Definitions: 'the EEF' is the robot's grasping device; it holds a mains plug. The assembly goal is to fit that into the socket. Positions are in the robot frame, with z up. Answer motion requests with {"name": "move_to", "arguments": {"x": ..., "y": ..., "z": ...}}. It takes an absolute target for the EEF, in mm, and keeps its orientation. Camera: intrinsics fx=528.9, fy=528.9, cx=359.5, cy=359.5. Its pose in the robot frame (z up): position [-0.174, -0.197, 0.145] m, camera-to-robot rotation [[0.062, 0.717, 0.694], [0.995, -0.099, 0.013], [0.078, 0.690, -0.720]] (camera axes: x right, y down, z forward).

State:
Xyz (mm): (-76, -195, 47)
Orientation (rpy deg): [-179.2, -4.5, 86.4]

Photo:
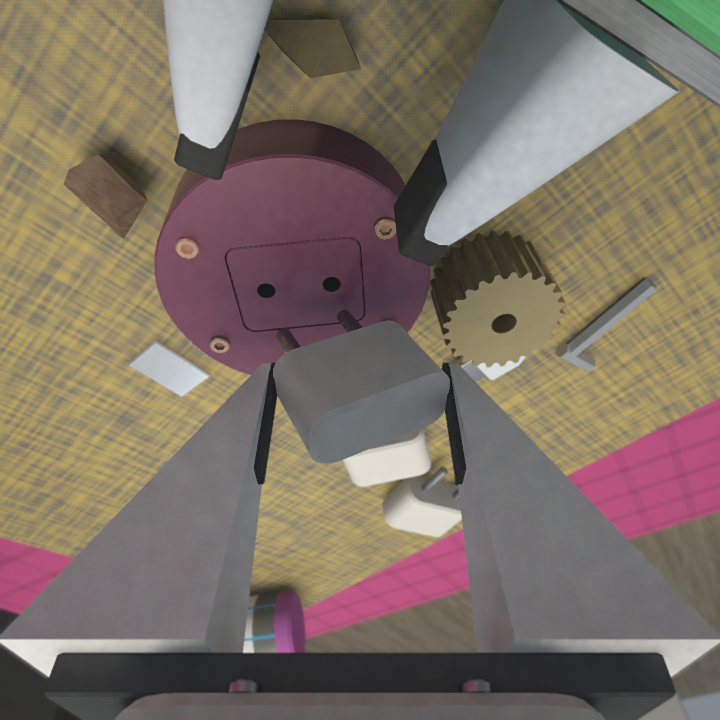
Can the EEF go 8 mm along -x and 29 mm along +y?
{"name": "move_to", "arguments": {"x": -84, "y": -166, "z": 47}}
